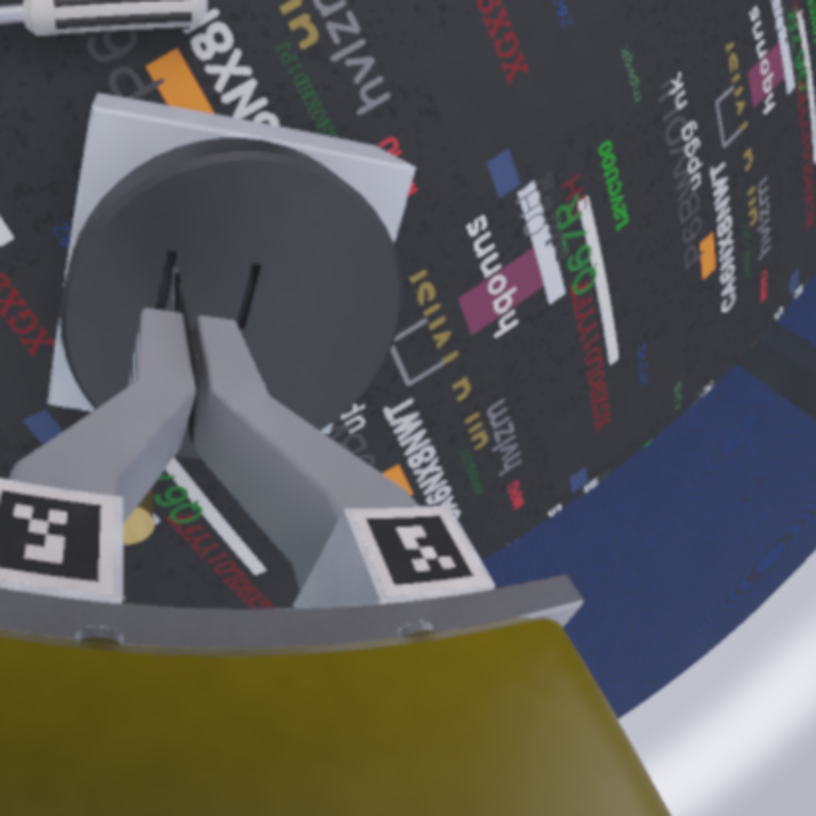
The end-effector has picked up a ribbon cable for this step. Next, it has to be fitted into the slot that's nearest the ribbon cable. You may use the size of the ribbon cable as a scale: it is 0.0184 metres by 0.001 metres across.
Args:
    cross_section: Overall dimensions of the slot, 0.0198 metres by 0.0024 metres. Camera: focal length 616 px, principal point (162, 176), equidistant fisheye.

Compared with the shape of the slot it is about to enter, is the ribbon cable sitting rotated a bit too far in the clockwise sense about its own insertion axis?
No
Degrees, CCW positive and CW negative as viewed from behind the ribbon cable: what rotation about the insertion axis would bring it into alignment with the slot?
-9°
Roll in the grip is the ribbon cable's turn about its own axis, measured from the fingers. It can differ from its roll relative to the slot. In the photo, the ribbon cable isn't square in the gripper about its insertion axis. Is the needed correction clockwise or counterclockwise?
Clockwise
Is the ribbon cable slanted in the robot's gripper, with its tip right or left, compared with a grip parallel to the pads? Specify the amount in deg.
0°
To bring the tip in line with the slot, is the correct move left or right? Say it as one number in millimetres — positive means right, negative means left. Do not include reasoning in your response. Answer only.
-1.7
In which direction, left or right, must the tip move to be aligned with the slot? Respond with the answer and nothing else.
left
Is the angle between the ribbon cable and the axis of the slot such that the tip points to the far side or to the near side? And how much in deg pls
2° to the far side
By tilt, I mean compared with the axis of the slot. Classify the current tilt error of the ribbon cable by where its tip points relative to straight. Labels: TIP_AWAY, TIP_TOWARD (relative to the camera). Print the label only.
TIP_AWAY
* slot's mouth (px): (165, 286)
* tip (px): (174, 301)
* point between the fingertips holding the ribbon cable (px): (183, 344)
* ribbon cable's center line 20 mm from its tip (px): (181, 337)
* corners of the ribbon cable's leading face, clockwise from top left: (173, 267), (177, 267), (175, 334), (171, 334)
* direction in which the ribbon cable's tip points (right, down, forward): [-0.06, -0.21, 0.98]
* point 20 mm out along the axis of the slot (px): (170, 321)
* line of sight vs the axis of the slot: 24°
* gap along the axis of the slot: 8.9 mm
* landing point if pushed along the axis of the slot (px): (172, 286)
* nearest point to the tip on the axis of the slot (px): (167, 300)
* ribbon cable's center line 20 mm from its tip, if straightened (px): (181, 340)
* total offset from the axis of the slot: 1.8 mm
